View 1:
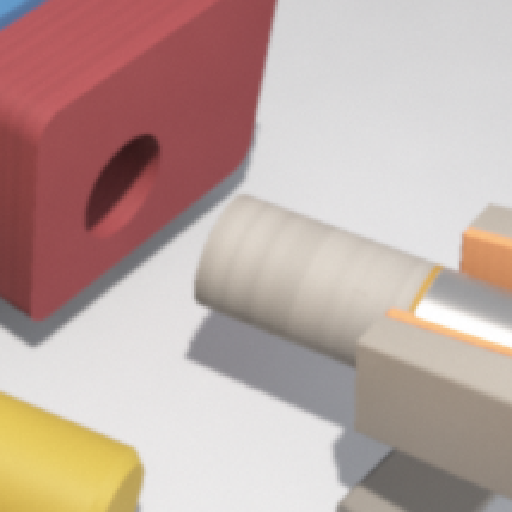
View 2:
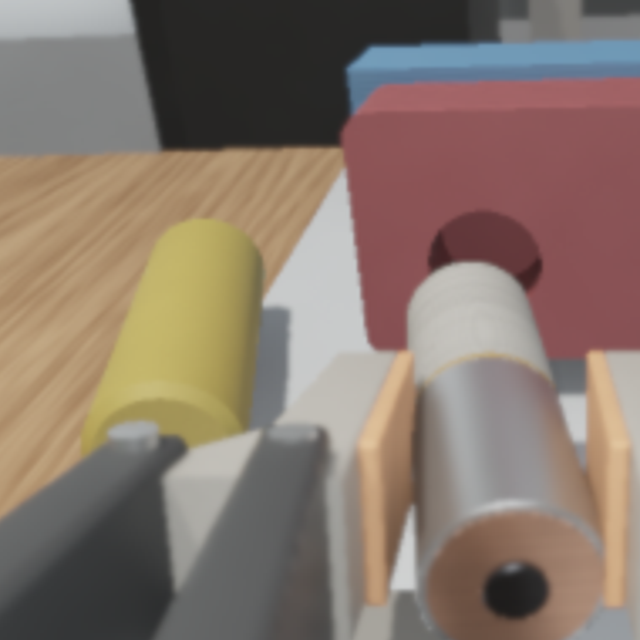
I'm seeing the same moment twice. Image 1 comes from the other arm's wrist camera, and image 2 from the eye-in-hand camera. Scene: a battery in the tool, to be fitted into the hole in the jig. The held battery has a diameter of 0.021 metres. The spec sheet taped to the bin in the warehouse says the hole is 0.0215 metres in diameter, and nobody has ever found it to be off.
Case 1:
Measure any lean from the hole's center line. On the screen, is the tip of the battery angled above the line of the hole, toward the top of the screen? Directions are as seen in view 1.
No

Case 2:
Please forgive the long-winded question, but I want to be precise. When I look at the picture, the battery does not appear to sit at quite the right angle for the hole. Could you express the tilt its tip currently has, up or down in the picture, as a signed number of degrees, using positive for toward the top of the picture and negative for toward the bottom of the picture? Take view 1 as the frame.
-9°

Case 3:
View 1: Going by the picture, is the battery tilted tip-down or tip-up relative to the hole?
tip-down

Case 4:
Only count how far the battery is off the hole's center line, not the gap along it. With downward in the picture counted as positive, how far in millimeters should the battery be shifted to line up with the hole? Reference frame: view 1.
-0.9 mm

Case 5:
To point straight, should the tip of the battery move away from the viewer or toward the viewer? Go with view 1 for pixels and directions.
away
